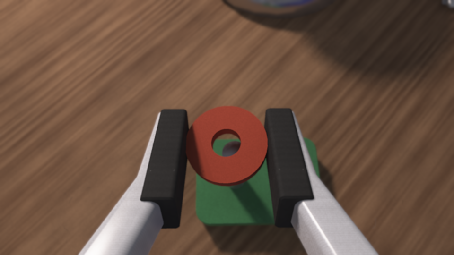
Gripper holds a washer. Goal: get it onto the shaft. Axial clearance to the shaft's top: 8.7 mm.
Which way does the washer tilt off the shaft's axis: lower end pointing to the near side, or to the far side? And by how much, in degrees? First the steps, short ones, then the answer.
If it were straight, the washer would be seen about 17° from end-on
It's seen about 21° from end-on
Its tail end leans 21 - 17 = 4° to the far side, so its lower end points to the near side
Answer: Near side, 4°
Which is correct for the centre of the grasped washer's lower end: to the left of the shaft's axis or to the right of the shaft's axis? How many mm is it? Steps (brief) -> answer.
Lower end at (227, 147), shaft at (234, 152)
Gap along the axis ≈ 8.7 mm
Pushed straight on, it lands at (227, 153)
Its miss has a component of 6.9 px left
Scale that way ≈ 2.51 px/mm
Offset = 6.9 / 2.51 = 2.7 mm
Answer: Left, 2.7 mm
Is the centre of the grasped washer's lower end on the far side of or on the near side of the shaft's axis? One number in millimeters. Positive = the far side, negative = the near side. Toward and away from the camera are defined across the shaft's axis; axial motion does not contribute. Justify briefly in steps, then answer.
Lower end at (227, 147), shaft at (234, 152)
Gap along the axis ≈ 8.7 mm
Pushed straight on, it lands at (227, 153)
Its miss has a component of 0.3 px to the near side
Scale that way ≈ 2.42 px/mm
Offset = 0.3 / 2.42 = 0.1 mm
Answer: -0.1
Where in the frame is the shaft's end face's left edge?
(222, 153)
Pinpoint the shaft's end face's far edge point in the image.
(233, 140)
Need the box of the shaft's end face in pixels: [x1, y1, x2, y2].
[222, 141, 247, 165]
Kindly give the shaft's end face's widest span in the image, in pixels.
25 px
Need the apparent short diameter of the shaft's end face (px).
24 px
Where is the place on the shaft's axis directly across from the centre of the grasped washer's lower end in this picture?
(234, 146)
